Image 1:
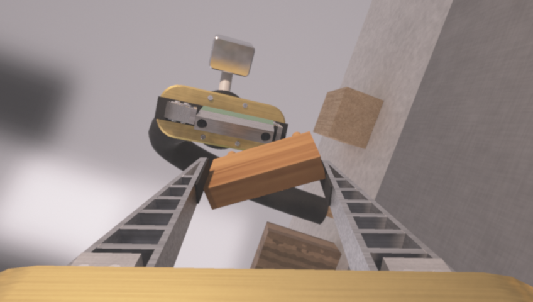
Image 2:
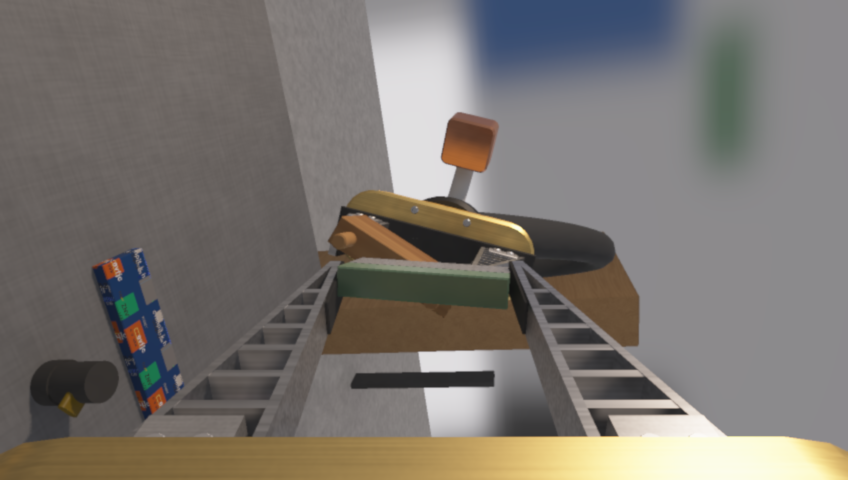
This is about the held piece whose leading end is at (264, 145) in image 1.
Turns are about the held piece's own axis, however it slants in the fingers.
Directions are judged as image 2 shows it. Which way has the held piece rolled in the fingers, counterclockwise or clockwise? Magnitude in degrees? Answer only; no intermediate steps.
clockwise, 18°
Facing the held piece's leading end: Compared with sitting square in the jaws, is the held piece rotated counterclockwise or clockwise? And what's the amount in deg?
clockwise, 18°
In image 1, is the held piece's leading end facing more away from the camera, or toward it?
away
